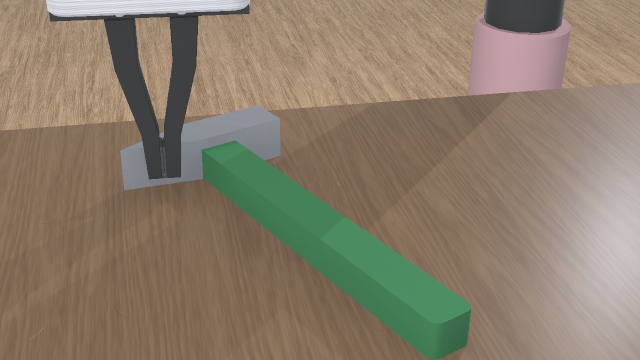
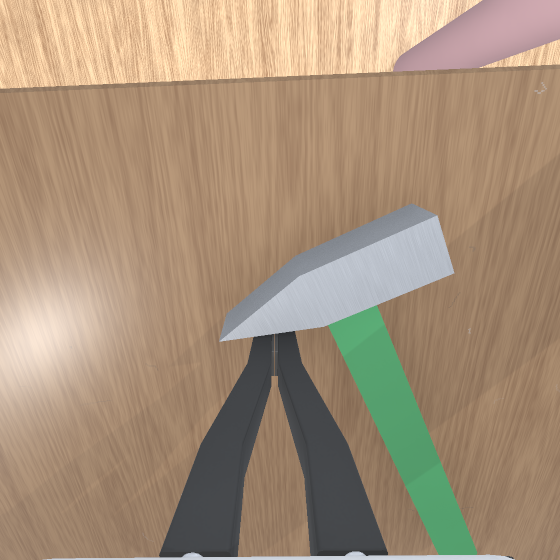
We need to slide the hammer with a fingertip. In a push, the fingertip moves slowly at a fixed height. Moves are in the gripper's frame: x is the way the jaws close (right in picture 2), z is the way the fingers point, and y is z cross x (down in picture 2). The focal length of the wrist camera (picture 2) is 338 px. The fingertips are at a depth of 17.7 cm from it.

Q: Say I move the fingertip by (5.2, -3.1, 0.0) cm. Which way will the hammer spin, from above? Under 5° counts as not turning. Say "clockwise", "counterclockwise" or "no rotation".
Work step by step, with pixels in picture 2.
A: The push goes from (274, 338) to (381, 283).
In picture 2, it goes mostly right.
The center of mass is at (352, 300).
The push's line passes through the center of mass.
Pushing right, through the center of mass, slides it with almost no turn.
Answer: no rotation

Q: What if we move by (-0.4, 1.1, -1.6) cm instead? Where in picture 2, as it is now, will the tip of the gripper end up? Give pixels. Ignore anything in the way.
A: (266, 374)
